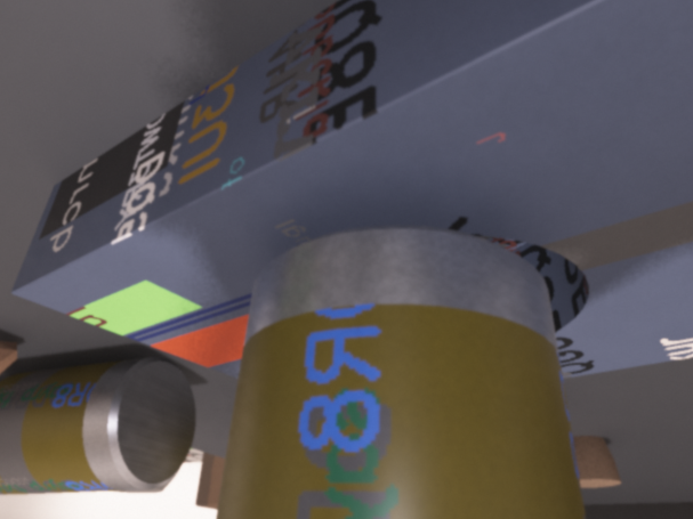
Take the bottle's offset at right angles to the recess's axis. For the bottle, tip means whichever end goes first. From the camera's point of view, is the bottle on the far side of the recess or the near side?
The near side
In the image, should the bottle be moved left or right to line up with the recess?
Right
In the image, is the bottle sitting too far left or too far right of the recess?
Left
